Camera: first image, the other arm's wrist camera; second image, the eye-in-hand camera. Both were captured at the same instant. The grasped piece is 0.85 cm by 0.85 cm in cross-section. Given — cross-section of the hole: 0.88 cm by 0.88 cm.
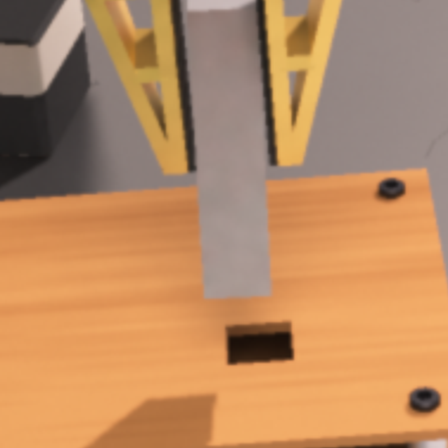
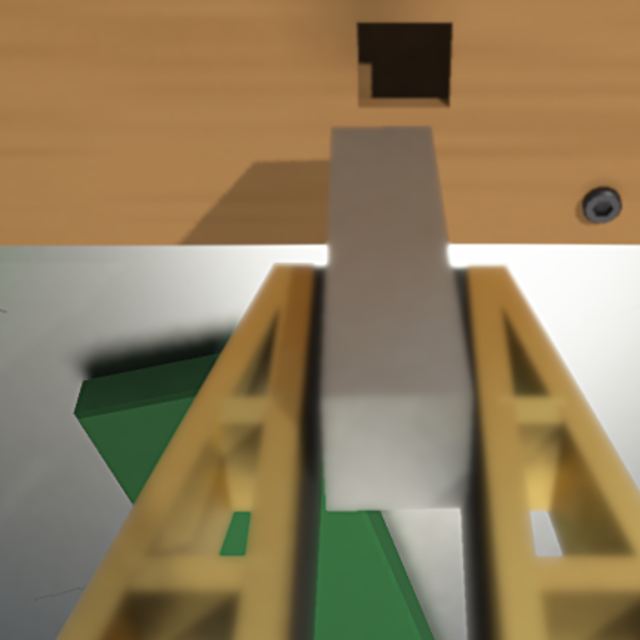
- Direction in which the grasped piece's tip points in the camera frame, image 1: [0.06, 0.95, 0.32]
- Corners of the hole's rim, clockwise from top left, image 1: (225, 325), (291, 321), (294, 360), (226, 365)
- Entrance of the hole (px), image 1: (259, 342)

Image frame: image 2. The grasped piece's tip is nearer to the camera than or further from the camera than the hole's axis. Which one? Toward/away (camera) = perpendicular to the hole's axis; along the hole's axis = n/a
Further
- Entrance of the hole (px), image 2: (404, 66)
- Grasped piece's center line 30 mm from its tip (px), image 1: (225, 63)
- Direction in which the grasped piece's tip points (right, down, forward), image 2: [-0.03, -0.56, 0.83]
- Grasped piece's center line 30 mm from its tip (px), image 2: (392, 370)

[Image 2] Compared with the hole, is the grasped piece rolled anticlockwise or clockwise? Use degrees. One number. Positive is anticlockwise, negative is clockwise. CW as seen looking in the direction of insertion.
0.0

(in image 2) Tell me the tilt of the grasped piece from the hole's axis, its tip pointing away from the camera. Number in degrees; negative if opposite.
8.4

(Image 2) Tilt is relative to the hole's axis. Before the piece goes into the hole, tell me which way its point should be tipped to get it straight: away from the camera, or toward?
Toward

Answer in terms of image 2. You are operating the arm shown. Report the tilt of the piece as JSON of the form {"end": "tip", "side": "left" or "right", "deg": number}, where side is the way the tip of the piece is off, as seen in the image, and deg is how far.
{"end": "tip", "side": "left", "deg": 1.8}
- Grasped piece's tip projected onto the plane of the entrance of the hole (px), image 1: (244, 360)
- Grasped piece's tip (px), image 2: (381, 172)
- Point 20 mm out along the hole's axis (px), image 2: (406, 188)
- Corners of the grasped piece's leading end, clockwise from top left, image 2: (331, 127), (431, 125), (429, 215), (334, 216)
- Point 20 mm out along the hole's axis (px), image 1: (248, 214)
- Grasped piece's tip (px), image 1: (237, 282)
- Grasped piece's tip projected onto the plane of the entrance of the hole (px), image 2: (382, 100)
